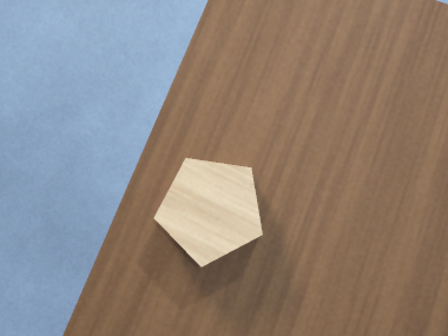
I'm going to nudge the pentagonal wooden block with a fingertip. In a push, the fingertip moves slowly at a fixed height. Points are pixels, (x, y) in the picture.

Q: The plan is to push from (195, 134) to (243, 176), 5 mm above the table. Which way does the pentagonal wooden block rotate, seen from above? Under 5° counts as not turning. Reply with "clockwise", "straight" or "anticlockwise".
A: clockwise
